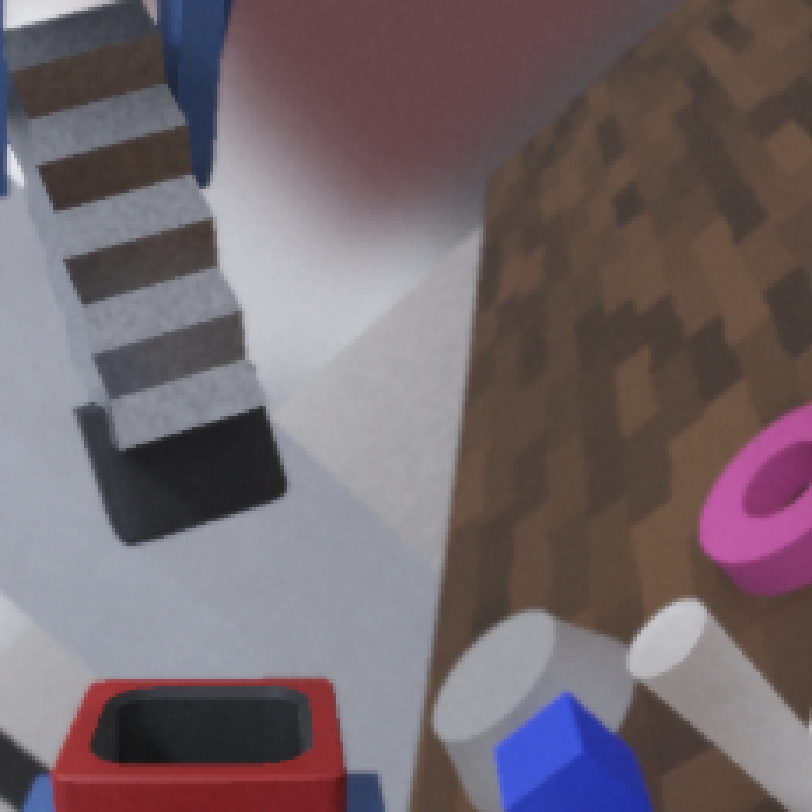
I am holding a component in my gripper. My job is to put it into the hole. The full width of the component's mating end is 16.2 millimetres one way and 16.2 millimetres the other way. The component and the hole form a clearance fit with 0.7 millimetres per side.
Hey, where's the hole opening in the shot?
(203, 722)
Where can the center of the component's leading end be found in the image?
(197, 512)
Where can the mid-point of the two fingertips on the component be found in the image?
(87, 187)
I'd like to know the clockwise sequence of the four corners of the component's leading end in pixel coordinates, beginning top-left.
(112, 526), (257, 479), (292, 496), (127, 549)
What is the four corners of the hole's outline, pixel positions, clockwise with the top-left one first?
(118, 690), (299, 687), (303, 758), (93, 760)
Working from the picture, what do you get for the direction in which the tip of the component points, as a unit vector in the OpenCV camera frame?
[0.28, 0.96, 0.08]
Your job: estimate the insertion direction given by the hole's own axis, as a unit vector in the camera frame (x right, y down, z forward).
[0.02, 0.99, 0.10]
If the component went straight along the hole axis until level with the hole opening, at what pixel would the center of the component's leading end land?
(204, 691)
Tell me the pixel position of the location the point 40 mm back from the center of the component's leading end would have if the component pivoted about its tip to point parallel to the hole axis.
(185, 82)
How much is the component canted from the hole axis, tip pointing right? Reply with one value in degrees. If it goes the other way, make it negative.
14.9
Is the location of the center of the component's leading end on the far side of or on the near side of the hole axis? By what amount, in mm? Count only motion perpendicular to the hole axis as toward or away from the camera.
Far side, 8.3 mm
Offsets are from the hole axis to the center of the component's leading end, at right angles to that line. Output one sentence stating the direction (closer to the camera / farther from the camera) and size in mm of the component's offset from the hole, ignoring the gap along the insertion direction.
The component is 8.3 mm farther from the camera.
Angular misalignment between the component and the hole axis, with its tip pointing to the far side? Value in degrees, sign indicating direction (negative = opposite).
-1.9
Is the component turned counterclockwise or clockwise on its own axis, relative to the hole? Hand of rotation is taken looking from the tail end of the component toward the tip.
Counterclockwise
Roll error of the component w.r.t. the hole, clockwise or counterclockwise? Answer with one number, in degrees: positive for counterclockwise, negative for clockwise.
13.0
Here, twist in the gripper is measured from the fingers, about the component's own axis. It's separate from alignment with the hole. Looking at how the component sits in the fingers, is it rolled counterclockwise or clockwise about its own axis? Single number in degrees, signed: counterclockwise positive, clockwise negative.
-0.3
